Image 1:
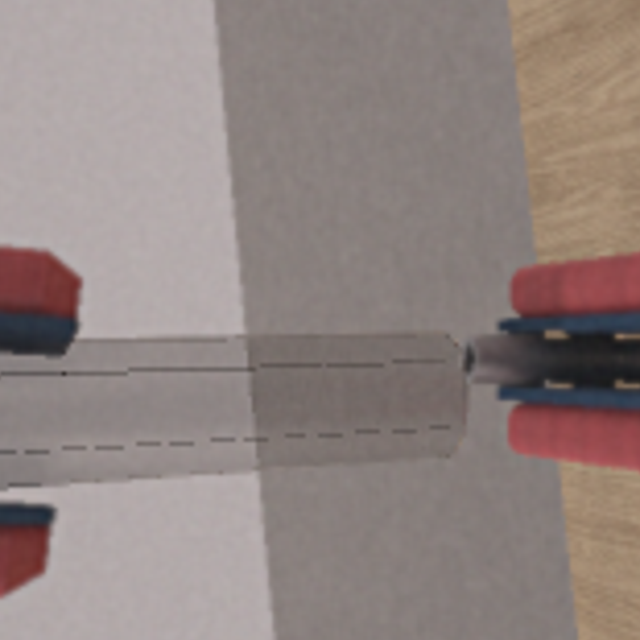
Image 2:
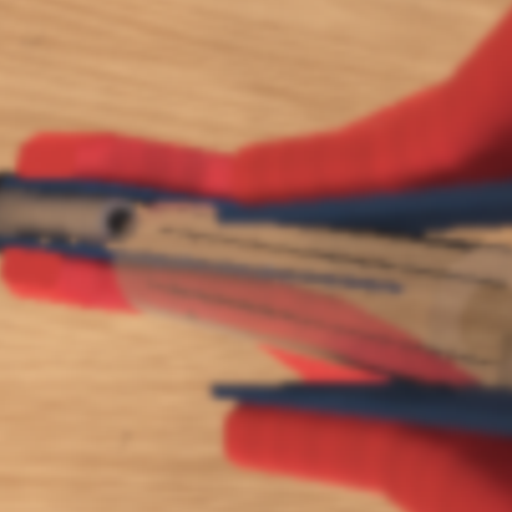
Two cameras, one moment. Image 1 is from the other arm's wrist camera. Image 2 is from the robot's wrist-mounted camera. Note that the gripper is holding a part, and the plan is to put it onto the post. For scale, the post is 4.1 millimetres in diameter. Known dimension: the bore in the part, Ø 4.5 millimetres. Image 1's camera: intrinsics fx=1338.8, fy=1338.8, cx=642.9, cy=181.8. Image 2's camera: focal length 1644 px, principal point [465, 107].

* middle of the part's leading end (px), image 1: [447, 394]
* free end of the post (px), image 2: [119, 221]
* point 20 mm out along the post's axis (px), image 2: [251, 231]
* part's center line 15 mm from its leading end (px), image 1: [215, 404]
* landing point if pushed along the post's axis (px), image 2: [151, 257]
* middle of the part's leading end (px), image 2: [166, 259]

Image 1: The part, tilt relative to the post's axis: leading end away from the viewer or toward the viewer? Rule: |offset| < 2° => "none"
none
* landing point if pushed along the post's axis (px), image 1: [483, 394]
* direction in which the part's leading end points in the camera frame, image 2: [-0.59, -0.01, 0.81]
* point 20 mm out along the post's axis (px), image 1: [169, 357]
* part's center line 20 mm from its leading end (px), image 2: [305, 286]

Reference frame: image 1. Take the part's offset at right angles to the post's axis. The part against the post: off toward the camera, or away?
toward the camera

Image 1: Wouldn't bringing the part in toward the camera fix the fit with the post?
No
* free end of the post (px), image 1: [468, 359]
